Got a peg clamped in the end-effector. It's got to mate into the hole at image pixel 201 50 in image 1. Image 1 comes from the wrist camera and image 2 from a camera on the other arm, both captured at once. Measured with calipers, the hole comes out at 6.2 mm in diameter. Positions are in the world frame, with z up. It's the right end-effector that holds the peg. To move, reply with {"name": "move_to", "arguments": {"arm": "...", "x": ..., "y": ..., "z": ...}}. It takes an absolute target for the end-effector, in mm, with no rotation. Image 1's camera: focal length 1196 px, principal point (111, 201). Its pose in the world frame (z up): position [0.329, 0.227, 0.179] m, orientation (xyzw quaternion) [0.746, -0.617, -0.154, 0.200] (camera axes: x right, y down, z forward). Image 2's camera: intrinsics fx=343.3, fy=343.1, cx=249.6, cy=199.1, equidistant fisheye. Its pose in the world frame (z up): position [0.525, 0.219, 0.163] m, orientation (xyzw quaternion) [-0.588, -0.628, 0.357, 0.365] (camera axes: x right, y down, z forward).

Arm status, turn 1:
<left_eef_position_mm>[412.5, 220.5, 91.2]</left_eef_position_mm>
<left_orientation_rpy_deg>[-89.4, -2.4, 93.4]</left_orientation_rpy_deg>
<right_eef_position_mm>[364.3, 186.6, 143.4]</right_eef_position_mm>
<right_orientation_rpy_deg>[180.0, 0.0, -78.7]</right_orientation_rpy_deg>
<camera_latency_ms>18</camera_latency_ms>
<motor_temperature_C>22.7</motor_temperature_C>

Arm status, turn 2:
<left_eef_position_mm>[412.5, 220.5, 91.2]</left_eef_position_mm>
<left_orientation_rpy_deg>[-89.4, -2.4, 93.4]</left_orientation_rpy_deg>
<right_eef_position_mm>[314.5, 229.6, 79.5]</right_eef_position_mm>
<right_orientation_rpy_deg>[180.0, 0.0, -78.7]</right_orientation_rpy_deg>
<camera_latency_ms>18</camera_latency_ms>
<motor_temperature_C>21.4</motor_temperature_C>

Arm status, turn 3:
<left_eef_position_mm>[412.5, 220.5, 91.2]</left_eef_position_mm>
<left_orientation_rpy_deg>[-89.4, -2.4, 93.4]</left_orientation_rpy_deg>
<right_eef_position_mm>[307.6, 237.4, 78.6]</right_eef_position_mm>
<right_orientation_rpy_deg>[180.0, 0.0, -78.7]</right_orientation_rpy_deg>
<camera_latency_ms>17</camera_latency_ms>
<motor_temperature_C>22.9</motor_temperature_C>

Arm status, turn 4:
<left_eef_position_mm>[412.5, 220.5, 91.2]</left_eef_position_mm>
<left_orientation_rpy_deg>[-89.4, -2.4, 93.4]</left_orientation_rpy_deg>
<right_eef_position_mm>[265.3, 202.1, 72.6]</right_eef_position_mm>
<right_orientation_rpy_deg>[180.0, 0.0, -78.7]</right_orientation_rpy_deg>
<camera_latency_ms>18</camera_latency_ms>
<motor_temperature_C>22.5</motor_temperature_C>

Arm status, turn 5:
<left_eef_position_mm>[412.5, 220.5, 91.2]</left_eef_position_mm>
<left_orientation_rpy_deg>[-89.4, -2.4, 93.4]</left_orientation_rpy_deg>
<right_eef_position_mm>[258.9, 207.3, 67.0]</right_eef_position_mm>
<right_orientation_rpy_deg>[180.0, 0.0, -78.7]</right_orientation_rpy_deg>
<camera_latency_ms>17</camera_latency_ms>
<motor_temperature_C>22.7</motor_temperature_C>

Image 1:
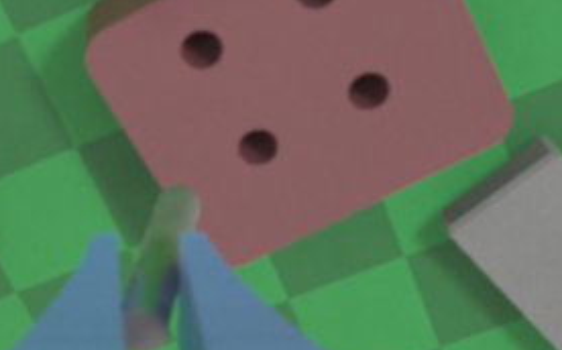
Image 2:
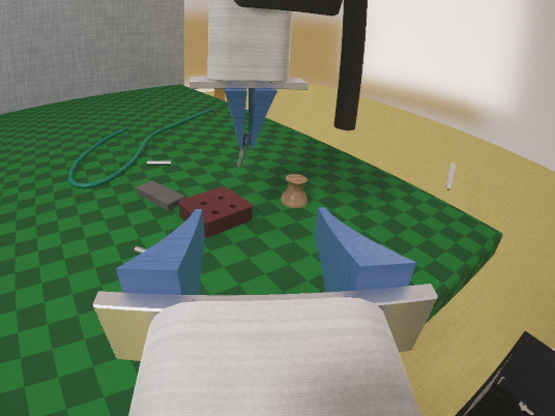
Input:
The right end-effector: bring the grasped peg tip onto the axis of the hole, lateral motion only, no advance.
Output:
{"name": "move_to", "arguments": {"arm": "right", "x": 266.0, "y": 203.1, "z": 67.0}}
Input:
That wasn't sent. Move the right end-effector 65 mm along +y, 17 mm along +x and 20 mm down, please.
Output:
{"name": "move_to", "arguments": {"arm": "right", "x": 275.9, "y": 272.3, "z": 47.0}}
